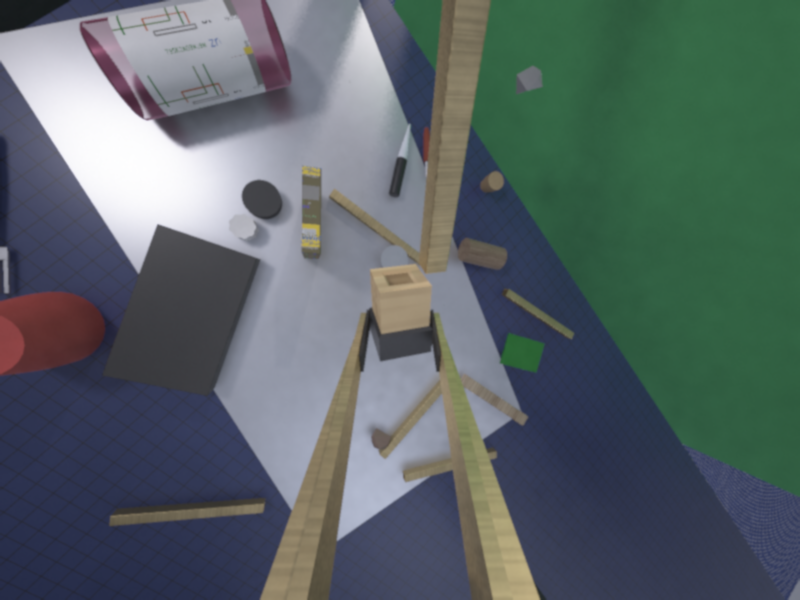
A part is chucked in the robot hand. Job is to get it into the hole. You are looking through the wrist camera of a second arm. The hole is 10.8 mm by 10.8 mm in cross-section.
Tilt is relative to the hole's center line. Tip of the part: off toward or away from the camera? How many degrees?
Away, 6°
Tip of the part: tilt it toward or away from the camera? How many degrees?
Toward, 6°
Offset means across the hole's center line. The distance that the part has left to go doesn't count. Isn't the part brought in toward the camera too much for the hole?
No
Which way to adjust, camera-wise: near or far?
Near.
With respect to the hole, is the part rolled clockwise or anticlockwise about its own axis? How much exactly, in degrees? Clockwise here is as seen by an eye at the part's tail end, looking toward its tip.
0°
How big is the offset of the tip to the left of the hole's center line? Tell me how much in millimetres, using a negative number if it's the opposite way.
-14.5
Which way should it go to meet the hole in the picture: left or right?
Left
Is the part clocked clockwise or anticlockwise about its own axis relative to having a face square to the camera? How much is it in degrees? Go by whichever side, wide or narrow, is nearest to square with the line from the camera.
anticlockwise, 24°
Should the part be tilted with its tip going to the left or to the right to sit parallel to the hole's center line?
right
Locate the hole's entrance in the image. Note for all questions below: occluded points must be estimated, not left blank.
(399, 277)
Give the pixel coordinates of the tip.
(432, 266)
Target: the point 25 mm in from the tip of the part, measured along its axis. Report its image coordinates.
(439, 212)
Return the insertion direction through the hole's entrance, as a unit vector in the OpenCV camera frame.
[0.00, 0.85, 0.53]
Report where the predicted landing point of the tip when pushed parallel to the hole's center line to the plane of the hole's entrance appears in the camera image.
(431, 273)
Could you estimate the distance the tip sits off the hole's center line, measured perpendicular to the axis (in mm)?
15.2 mm
